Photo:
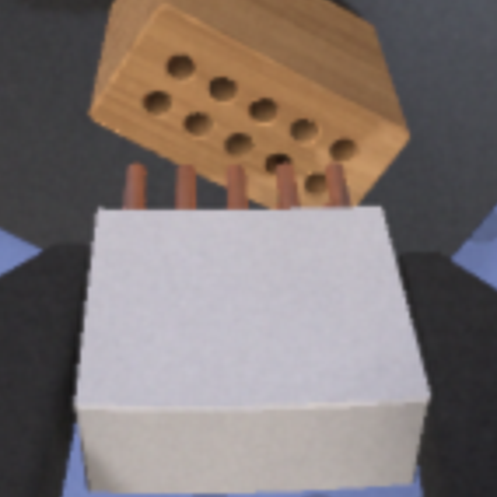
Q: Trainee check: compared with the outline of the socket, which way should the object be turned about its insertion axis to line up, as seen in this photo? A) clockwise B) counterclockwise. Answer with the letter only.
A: A
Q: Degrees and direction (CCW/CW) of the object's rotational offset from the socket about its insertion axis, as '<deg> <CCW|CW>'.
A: 31 CCW
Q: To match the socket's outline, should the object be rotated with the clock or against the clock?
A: with
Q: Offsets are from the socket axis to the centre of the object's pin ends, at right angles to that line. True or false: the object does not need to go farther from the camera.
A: True
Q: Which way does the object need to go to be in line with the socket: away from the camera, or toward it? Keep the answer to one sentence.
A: It needs to go toward the camera.
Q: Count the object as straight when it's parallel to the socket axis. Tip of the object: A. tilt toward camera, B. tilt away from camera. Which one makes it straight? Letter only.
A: B
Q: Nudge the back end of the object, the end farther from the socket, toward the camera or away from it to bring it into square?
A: Toward the camera
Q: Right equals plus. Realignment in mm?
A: 2.1 mm
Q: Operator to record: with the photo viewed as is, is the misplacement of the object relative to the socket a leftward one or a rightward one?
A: Leftward
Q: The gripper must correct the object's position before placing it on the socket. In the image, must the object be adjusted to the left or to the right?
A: To the right
